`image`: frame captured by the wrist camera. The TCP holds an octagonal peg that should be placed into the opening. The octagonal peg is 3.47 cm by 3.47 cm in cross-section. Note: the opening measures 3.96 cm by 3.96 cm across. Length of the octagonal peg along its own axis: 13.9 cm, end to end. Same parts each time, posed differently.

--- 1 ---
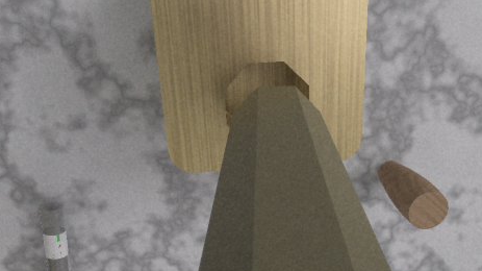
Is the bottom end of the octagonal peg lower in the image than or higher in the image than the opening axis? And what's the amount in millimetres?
1.3 mm lower
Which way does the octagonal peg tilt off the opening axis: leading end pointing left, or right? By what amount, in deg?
7 degrees right
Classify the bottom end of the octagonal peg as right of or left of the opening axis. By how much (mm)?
1.1 mm left
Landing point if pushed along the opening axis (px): [265, 108]

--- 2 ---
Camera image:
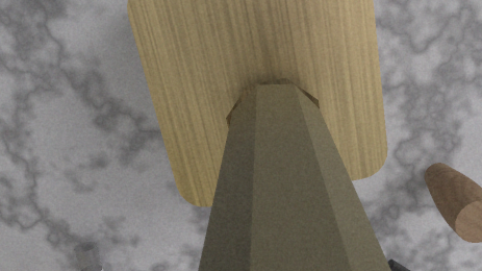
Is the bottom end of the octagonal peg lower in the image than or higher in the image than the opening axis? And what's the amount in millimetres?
3.1 mm higher
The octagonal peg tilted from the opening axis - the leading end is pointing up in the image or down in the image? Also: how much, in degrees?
0 degrees
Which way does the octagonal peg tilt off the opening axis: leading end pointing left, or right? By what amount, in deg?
0 degrees
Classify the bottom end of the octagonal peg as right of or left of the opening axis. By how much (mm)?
0.1 mm right
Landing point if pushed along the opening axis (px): [275, 120]

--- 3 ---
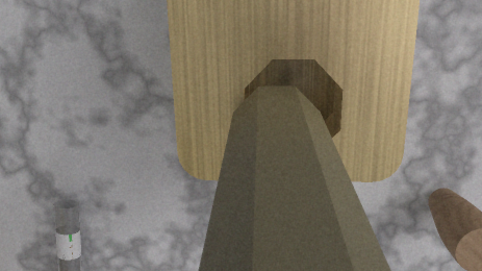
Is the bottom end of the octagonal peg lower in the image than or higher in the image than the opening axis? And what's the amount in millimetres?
7.1 mm lower
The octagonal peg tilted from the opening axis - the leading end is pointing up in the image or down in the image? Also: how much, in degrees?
2 degrees up
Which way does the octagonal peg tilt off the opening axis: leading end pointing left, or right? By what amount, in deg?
3 degrees left
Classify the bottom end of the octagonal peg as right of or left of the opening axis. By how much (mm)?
6.4 mm left
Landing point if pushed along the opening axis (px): [276, 127]

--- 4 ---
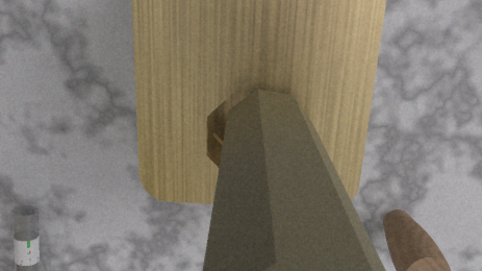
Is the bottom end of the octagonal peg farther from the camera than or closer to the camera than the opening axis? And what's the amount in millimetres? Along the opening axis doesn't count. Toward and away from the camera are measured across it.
3.0 mm closer
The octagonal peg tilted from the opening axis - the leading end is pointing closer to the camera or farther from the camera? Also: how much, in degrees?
1 degree farther
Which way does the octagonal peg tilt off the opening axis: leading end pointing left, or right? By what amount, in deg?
1 degree left
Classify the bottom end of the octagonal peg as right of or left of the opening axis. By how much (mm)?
5.6 mm right
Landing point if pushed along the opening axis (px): [267, 132]

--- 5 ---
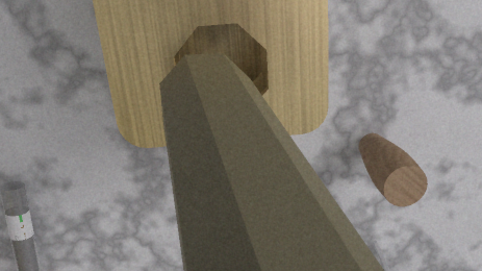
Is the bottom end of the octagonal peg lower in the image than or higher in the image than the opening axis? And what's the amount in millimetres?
4.6 mm lower
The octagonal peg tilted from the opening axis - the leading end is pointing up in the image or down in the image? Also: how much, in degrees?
4 degrees up
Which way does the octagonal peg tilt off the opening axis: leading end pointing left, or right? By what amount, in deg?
7 degrees left
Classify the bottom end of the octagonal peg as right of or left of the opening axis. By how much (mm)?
6.6 mm left
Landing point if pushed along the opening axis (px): [207, 84]

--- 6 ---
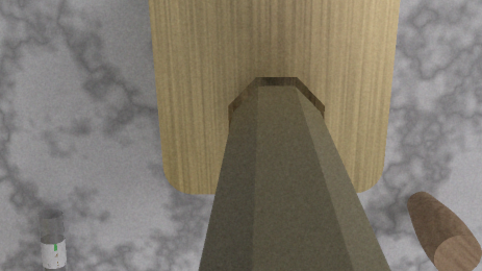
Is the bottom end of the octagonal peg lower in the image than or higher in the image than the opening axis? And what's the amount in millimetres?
0.0 mm
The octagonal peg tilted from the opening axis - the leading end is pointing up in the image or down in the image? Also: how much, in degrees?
0 degrees
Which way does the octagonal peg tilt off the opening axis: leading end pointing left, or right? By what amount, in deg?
0 degrees
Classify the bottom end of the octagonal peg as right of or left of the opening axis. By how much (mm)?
0.0 mm
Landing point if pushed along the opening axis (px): [276, 125]

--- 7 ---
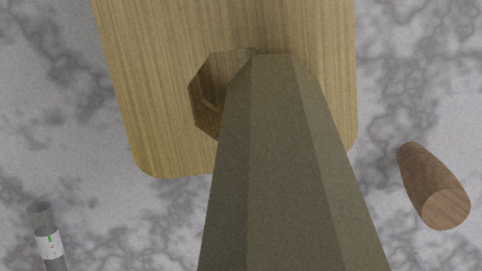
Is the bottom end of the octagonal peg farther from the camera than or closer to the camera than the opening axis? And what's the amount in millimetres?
1.0 mm closer
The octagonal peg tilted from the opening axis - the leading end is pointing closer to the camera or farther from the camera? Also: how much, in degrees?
0 degrees
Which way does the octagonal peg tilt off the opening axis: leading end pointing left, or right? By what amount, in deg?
0 degrees
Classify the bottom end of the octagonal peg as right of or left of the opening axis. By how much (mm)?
13.2 mm right
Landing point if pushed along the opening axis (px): [273, 97]
